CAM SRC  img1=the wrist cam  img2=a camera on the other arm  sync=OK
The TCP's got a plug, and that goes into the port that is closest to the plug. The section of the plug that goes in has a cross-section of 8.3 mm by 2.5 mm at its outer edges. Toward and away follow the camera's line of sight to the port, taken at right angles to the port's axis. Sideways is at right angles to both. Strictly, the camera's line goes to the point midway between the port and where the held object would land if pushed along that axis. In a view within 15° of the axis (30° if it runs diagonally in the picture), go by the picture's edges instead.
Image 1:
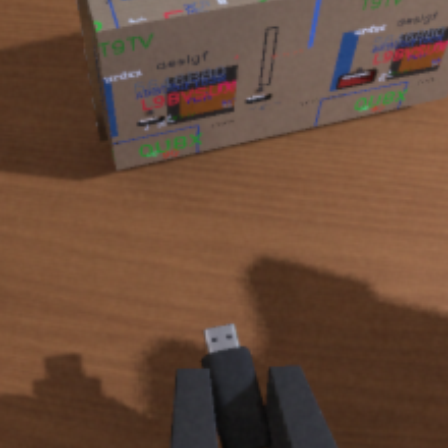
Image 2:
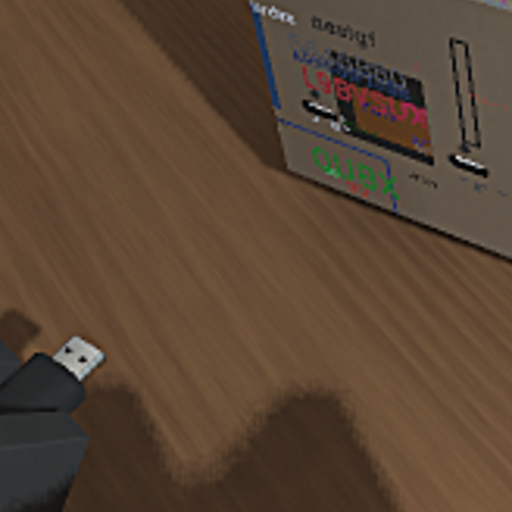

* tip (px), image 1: (218, 327)
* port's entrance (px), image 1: (151, 121)
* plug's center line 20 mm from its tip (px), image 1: (237, 404)
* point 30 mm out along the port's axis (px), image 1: (176, 203)
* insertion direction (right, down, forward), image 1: [-0.24, -0.78, 0.57]
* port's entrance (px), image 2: (319, 110)
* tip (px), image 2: (90, 346)
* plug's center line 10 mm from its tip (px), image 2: (50, 385)
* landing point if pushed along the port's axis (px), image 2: (322, 112)
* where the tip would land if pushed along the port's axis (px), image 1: (153, 121)

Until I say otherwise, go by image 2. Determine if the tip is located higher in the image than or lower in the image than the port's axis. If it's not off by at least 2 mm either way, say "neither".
neither

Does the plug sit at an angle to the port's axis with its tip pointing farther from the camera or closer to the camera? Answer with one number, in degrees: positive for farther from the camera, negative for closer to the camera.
-3

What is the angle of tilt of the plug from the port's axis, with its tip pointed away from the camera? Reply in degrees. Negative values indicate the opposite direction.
-3

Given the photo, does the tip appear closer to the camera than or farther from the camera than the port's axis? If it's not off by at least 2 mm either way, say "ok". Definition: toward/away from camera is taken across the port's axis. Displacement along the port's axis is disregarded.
ok

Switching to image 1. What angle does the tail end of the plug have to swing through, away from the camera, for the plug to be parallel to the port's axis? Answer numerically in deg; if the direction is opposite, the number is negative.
-1

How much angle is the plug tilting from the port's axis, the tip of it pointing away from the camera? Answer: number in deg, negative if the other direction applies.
-1
